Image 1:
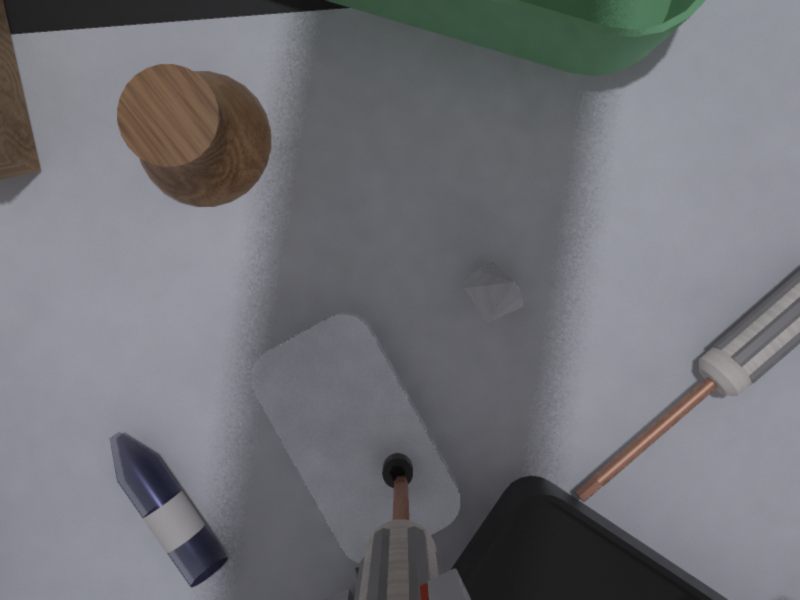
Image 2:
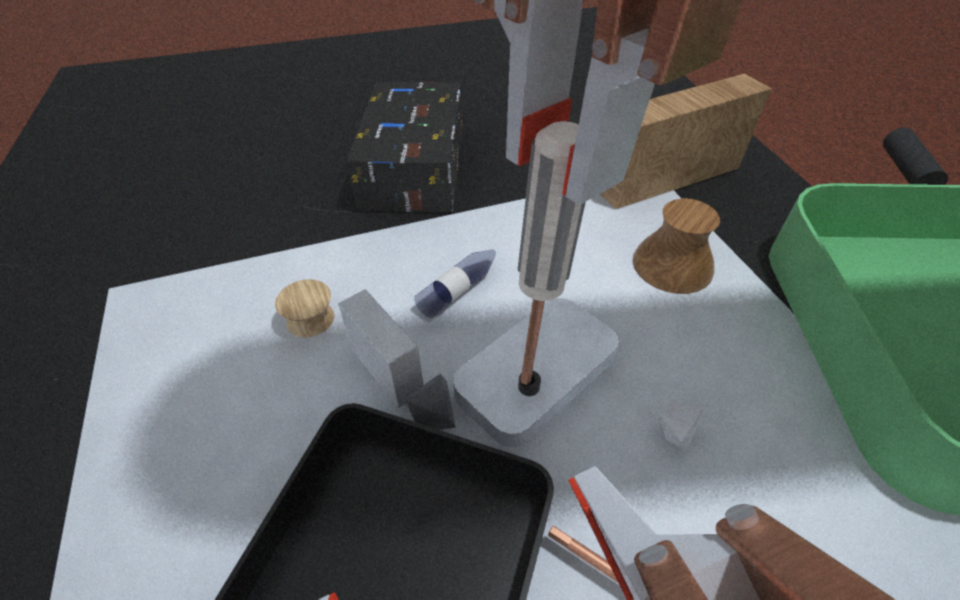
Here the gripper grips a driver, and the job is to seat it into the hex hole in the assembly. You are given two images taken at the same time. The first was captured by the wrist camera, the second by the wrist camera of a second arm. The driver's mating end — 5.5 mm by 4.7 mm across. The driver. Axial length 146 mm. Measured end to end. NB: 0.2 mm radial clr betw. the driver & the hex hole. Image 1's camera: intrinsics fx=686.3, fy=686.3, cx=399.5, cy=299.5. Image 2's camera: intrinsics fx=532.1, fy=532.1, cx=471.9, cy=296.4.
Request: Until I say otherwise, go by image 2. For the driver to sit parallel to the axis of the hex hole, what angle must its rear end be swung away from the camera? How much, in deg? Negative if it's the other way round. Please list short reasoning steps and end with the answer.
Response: Tip at (525, 380)
50 mm back along its center line: (535, 319)
If it were straight, that would be at (531, 320)
The difference has a component of 1.0 px farther from the camera
At about 1.65 px/mm, that's 1.0 / 1.65 = 0.6 mm
Its rear end leans asin(0.6 / 50) = 1° that way, so its tip points closer to the camera
Final answer: -1
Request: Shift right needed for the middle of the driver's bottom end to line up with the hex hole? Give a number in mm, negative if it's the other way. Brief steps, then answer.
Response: Tip at (525, 380), hex hole at (529, 379)
Gap along the axis ≈ 1.6 mm
Pushed straight in, it lands at (525, 382)
Its miss has a component of 4.2 px left
Scale that way ≈ 1.88 px/mm
Offset = 4.2 / 1.88 = 2.2 mm
Final answer: 2.2
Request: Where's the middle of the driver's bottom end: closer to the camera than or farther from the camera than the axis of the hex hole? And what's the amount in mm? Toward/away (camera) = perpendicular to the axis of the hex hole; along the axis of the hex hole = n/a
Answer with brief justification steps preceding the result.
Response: Image 2: tip at (525, 380), hex hole at (529, 379)
Image 1: tip at (401, 482), hex hole at (397, 473)
Let g be the gap along the axis, d the offset away from image 2's camera, and s the offset to the right in image 2
s ≈ -2.2 mm
In image 2 it looks -1.1 mm out along the axis: 0.56 g + 0.83 d + 0.01 s = -1.1
In image 1 it looks 1.4 mm across the axis (right is positive): -0.93 d + 0.37 s = 1.4
Solving: g = 1.6 mm, d = -2.4 mm
Final answer: closer, 2.4 mm
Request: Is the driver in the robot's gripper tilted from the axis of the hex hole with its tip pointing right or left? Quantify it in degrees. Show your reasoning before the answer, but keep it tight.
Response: Tip at (525, 380)
50 mm back along its center line: (535, 319)
If it were straight, that would be at (531, 320)
The difference has a component of 3.6 px right
At about 2.17 px/mm, that's 3.6 / 2.17 = 1.7 mm
Its rear end leans asin(1.7 / 50) = 2° that way, so its tip points left
Final answer: left, 2°
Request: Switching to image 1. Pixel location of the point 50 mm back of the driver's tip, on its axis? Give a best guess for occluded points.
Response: (400, 525)
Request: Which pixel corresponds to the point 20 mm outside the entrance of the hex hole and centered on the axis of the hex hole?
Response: (397, 489)
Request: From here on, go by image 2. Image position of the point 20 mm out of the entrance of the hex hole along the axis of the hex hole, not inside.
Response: (532, 357)
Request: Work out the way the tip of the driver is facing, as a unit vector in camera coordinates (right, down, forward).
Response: [-0.02, 0.68, 0.73]
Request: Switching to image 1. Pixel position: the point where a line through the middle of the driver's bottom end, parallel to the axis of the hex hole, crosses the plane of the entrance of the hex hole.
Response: (401, 481)
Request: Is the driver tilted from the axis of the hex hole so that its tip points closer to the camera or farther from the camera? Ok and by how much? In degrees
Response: farther, 2°
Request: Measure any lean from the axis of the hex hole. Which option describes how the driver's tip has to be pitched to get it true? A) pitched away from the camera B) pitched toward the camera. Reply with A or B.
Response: B
